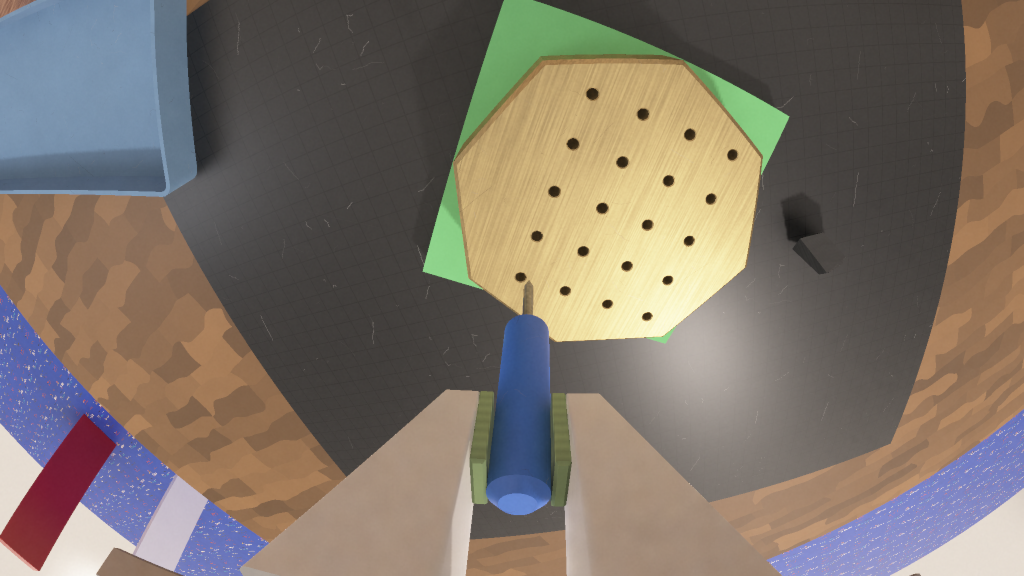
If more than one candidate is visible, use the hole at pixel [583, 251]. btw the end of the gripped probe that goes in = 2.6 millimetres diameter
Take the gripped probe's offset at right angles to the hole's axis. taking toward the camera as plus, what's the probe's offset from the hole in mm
+12 mm

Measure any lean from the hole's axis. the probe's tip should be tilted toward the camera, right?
yes

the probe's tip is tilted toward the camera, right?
no

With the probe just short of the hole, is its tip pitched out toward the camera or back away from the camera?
Back away from the camera

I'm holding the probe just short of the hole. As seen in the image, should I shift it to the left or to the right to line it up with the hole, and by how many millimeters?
To the right, 18 mm

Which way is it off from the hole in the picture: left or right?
Left

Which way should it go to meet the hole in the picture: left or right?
Right
